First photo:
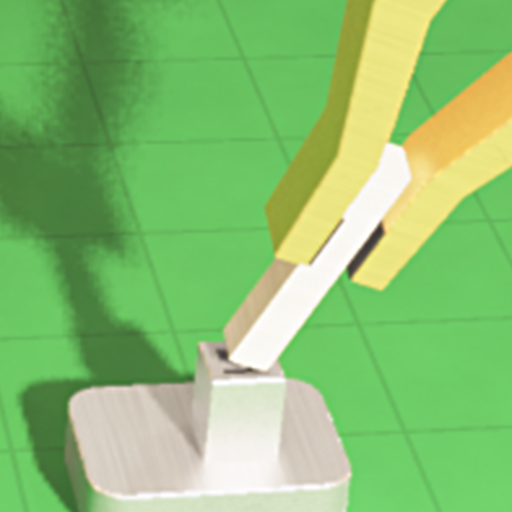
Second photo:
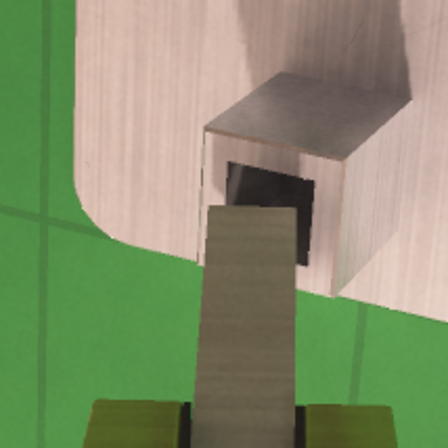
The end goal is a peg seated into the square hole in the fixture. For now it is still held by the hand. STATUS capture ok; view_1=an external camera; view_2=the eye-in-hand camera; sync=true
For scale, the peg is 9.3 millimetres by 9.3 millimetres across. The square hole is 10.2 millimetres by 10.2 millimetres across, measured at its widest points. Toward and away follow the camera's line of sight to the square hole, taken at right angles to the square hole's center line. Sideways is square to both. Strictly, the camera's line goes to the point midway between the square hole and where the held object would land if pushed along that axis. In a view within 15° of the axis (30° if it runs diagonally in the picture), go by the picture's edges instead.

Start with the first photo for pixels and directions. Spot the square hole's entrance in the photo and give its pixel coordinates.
(241, 360)

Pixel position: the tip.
(244, 350)

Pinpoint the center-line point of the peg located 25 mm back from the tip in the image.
(301, 273)

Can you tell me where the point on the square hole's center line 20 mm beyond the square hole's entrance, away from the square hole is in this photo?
(250, 283)

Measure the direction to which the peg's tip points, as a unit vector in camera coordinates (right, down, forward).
[-0.45, 0.61, 0.65]

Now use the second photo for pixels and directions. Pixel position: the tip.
(252, 242)

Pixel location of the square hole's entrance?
(268, 214)

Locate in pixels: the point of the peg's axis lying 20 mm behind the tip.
(247, 362)

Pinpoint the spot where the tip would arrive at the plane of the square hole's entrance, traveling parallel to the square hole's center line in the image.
(266, 229)

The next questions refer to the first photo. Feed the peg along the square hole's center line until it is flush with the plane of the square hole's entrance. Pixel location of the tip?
(243, 364)

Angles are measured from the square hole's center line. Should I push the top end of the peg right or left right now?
Left

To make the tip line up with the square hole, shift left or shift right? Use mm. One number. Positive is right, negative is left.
-0.4

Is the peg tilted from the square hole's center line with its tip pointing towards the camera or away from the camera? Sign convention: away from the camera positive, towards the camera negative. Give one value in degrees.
7

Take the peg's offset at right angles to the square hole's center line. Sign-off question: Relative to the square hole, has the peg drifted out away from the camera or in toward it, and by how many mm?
In toward the camera, 1.8 mm
